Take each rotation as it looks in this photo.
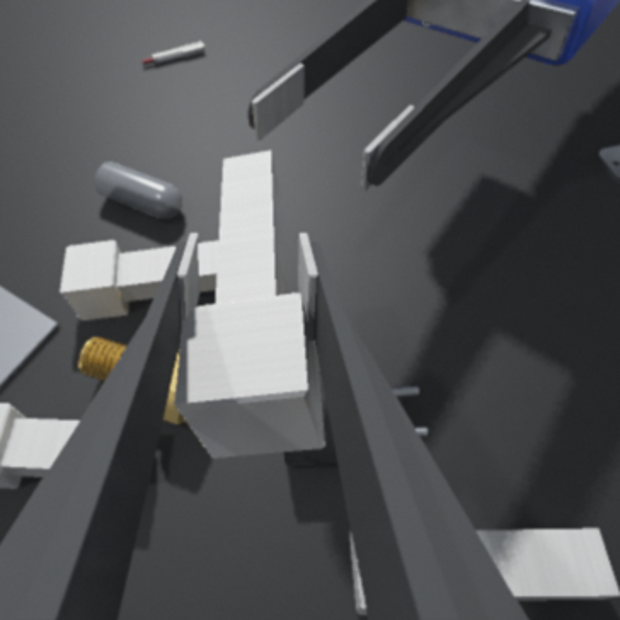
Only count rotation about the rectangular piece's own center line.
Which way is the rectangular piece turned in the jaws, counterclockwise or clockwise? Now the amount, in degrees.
Counterclockwise, 13°
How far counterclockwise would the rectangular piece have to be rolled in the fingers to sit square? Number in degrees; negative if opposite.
-13
